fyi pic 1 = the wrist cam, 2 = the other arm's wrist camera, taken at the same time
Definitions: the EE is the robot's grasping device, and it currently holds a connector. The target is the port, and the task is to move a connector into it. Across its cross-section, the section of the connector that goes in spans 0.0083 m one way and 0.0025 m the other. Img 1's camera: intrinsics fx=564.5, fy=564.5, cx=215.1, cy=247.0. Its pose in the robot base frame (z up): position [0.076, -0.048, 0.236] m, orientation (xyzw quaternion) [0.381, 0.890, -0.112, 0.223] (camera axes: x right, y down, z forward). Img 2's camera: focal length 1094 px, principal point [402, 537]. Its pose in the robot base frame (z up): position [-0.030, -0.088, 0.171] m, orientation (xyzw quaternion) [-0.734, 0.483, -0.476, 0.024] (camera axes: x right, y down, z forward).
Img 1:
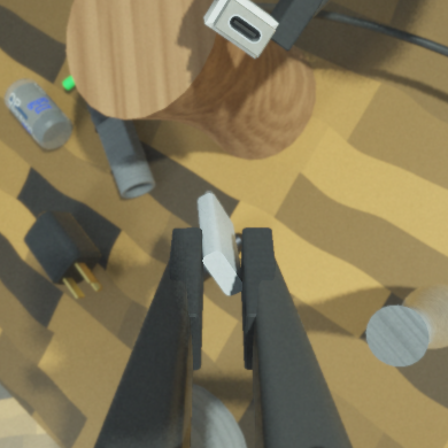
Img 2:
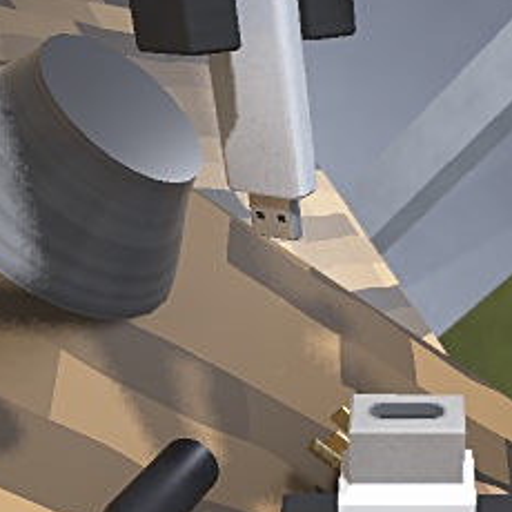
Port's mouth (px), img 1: [245, 29]
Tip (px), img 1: [214, 201]
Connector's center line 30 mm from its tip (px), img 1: [221, 257]
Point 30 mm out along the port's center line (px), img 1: [257, 49]
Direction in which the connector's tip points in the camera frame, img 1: [-0.07, -0.54, 0.84]
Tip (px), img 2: [278, 235]
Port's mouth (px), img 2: [407, 411]
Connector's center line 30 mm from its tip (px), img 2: [250, 19]
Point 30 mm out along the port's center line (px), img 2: [407, 165]
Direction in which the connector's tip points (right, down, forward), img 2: [0.05, 0.78, 0.62]
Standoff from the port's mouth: 0.20 cm
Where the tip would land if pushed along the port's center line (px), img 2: [279, 247]
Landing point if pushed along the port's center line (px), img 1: [213, 198]
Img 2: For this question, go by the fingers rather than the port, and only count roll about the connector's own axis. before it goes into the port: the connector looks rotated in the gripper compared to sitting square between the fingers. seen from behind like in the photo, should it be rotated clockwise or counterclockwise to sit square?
clockwise
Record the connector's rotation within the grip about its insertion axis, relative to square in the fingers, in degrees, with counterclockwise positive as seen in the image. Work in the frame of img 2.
+29°
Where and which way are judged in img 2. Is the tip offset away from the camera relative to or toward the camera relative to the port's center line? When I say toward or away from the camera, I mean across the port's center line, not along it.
Away
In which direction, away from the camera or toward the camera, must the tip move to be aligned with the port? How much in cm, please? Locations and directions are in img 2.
Toward, 4.53 cm
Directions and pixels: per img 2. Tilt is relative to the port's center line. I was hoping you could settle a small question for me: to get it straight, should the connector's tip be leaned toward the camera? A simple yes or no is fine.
No
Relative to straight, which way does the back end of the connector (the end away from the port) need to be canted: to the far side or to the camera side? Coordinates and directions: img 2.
Camera side
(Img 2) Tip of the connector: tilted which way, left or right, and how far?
3° to the right
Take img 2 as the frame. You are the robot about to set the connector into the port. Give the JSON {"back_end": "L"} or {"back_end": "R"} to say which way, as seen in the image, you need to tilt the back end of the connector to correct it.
{"back_end": "R"}
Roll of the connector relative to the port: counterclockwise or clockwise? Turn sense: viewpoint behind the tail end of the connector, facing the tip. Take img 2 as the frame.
Clockwise
